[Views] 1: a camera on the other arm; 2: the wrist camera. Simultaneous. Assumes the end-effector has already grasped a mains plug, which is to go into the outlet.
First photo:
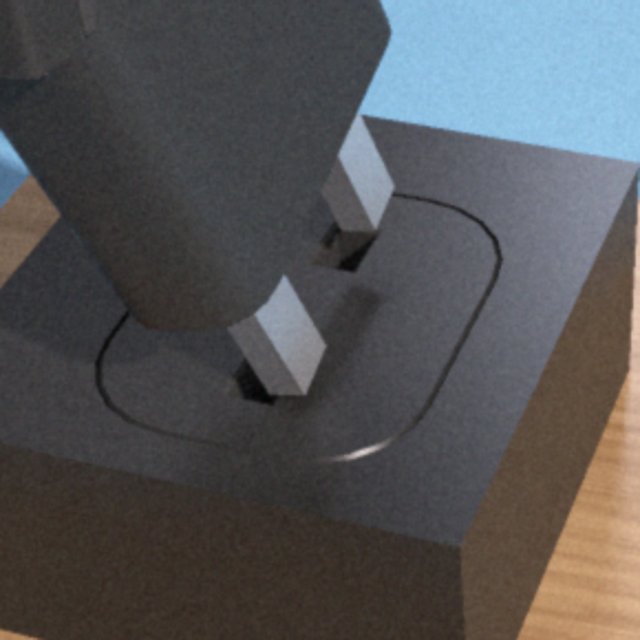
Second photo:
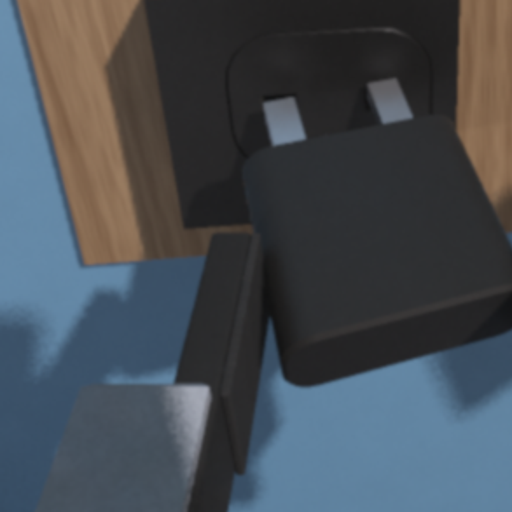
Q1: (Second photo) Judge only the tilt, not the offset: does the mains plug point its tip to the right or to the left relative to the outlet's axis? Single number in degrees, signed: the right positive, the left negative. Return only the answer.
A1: -11
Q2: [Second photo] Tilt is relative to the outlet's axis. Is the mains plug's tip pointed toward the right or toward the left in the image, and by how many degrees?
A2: Toward the left, 11°
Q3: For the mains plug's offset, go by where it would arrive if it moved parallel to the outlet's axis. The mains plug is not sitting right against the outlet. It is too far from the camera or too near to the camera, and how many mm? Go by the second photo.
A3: Too near to the camera, by 3.8 mm.
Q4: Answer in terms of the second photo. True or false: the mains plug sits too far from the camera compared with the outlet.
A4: False
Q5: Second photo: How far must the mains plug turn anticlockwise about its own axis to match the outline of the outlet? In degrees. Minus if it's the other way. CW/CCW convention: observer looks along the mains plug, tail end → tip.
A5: 0
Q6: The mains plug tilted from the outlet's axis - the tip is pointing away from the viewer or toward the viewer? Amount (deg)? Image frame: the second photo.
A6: 14° toward
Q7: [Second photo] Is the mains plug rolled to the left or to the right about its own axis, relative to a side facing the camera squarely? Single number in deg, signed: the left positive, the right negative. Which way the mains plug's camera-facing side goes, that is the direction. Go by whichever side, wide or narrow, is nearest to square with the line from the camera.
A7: -12
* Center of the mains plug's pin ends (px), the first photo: (336, 290)
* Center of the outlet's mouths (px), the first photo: (305, 308)
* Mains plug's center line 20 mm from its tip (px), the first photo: (253, 140)
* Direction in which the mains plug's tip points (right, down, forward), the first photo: [0.29, 0.53, 0.80]
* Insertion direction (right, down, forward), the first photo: [0.00, 0.65, 0.76]
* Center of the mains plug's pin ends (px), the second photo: (330, 95)
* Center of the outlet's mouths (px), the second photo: (331, 102)
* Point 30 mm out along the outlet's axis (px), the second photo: (335, 189)
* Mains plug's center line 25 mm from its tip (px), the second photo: (361, 186)
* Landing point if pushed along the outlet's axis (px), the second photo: (330, 87)
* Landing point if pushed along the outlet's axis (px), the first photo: (339, 314)
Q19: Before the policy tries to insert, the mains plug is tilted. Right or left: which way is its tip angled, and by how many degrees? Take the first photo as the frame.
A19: Right, 17 degrees
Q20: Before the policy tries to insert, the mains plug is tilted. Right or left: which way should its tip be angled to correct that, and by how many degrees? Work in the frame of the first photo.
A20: Left, 17 degrees
